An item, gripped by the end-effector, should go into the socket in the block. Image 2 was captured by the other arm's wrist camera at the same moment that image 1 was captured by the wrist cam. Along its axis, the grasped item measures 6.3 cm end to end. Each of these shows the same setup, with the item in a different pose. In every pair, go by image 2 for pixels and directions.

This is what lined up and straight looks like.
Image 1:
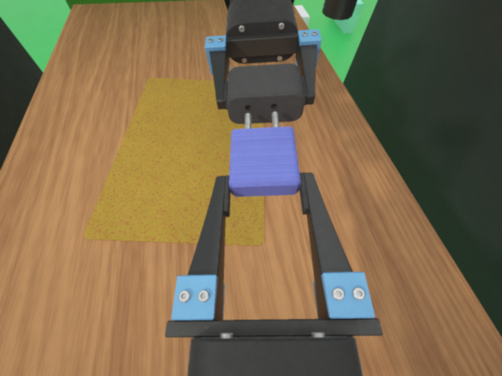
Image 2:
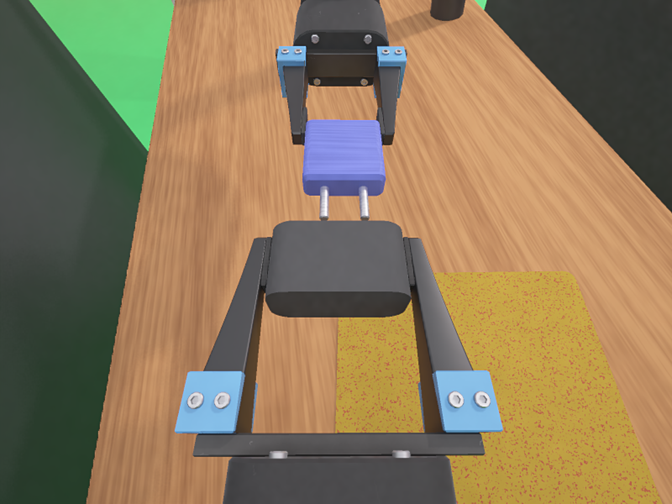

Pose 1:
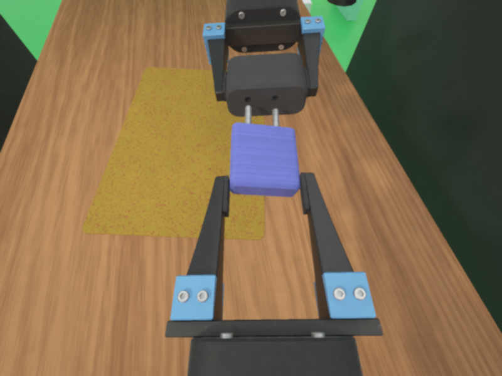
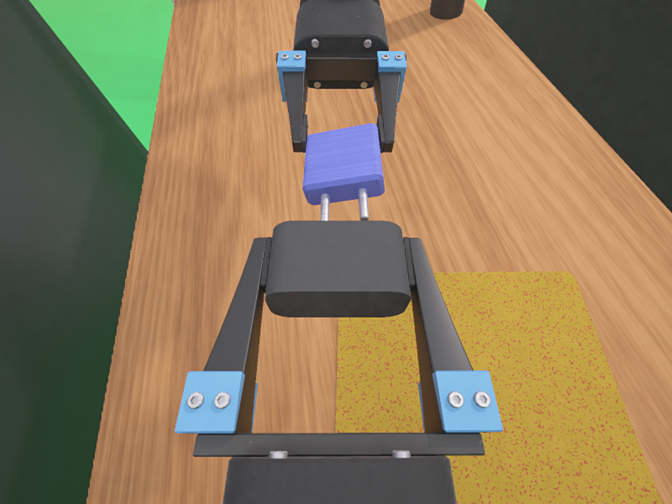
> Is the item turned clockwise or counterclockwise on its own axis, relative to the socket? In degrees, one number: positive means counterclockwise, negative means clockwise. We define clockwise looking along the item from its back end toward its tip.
-12
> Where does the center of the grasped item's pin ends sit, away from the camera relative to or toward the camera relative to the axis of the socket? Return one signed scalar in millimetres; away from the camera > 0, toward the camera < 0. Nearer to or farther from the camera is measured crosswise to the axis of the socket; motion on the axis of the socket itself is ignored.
2.2
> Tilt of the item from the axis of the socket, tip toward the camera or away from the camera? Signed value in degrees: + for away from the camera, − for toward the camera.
-3
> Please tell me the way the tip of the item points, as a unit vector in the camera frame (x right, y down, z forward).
[0.00, 0.83, -0.56]
